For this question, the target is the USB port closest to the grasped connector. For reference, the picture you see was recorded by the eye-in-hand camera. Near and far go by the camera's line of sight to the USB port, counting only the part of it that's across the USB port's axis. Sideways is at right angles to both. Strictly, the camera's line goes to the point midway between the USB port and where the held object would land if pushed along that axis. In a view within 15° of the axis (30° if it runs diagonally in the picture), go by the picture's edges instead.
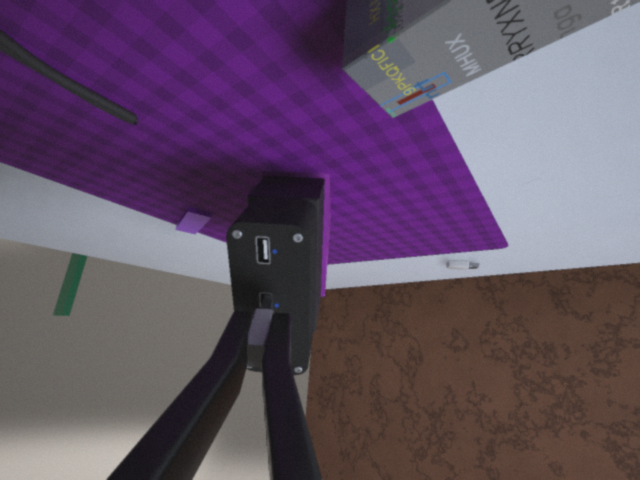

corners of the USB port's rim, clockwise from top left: (260, 293), (270, 293), (271, 315), (261, 314)
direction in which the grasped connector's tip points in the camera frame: [0.02, -0.43, 0.90]
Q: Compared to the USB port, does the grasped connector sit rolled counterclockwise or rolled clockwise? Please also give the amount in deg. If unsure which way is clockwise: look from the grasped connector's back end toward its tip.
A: 1.6 deg clockwise
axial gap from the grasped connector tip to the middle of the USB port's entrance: 0 mm
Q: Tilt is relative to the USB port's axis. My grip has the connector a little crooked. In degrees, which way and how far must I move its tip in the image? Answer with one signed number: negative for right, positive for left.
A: -3.8°
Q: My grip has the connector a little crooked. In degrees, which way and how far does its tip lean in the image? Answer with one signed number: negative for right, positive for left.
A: 3.8°
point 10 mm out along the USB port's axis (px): (261, 317)
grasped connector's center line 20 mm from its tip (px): (261, 332)
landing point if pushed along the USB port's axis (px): (269, 304)
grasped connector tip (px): (268, 305)
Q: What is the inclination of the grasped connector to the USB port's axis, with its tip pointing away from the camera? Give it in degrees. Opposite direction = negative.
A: 1.6
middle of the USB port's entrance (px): (266, 304)
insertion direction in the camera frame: [0.09, -0.43, 0.90]
